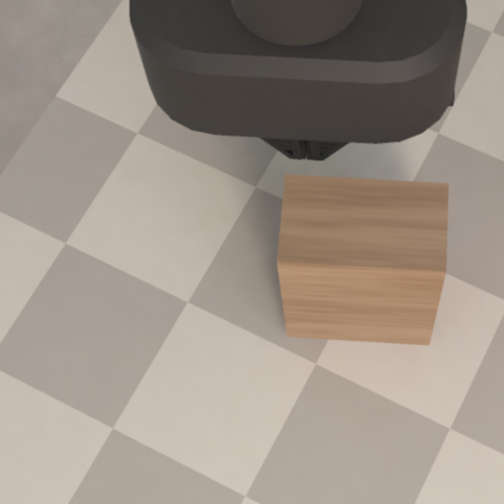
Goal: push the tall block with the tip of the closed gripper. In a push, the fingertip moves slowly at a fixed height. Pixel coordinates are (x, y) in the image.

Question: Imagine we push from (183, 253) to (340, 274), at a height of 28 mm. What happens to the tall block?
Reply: It slides along with almost no turn.

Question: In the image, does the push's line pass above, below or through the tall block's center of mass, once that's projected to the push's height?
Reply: Through it

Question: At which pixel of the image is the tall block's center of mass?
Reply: (362, 265)

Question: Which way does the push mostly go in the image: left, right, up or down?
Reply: right
